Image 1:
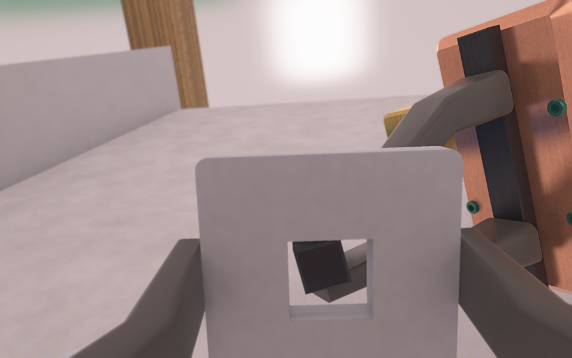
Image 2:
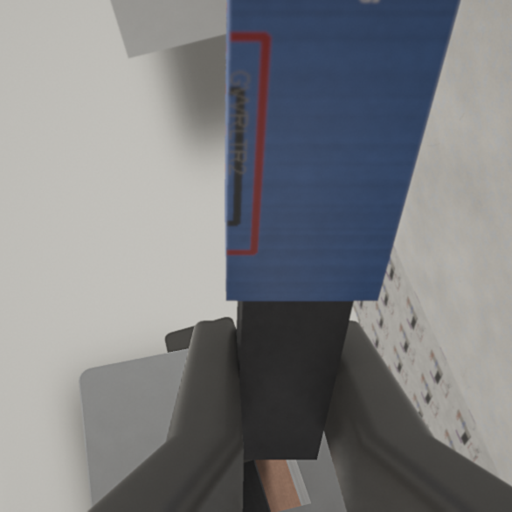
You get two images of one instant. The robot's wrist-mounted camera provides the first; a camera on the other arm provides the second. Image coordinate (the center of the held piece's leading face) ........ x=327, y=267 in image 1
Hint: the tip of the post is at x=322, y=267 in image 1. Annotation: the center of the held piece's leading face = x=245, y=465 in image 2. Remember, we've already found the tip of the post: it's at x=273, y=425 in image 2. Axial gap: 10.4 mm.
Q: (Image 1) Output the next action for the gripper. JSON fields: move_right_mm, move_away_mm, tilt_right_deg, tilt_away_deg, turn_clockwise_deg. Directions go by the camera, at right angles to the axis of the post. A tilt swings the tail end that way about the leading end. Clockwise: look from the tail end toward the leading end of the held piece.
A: {"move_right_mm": -1.0, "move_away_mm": 3.9, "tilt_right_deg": 1, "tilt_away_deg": 0, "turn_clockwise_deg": -14}
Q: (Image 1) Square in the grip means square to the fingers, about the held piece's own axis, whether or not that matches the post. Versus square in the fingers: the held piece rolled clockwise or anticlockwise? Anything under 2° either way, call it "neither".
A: neither
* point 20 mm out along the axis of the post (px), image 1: x=332, y=307
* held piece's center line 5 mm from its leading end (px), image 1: x=329, y=277
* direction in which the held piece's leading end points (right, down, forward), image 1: [0.01, -0.17, 0.99]
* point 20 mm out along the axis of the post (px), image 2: x=266, y=486
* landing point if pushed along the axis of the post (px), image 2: x=247, y=432
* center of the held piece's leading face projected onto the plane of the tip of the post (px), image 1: x=323, y=251
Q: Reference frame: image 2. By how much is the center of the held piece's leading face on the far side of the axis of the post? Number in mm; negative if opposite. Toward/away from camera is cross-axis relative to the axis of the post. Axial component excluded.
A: -2
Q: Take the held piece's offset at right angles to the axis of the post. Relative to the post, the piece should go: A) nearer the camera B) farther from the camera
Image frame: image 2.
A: B
